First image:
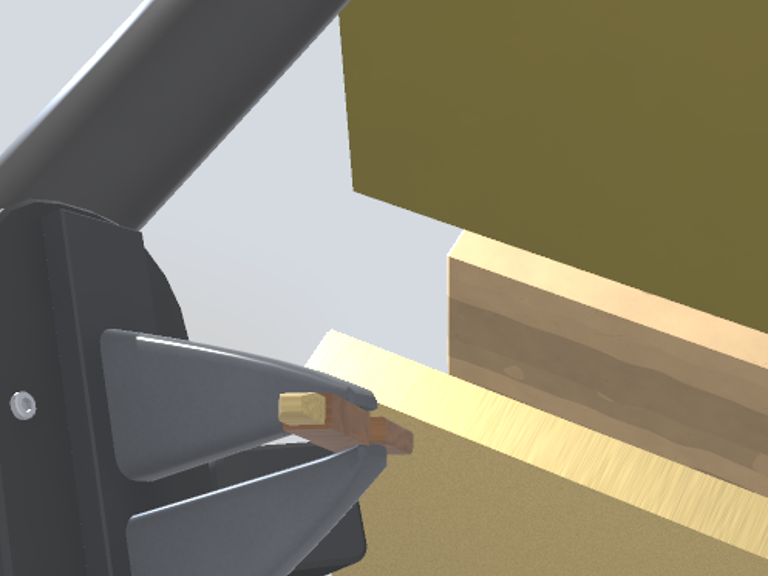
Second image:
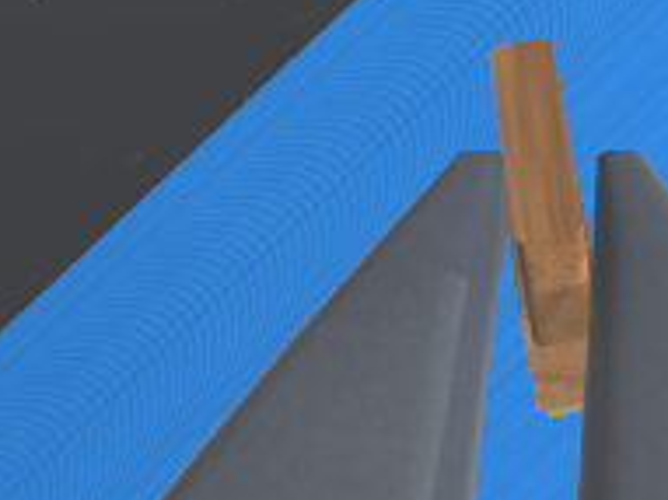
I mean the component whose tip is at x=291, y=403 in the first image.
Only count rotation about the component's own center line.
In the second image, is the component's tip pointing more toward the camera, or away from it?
Away

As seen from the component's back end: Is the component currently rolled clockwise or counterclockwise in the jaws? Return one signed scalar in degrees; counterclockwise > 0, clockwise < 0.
12
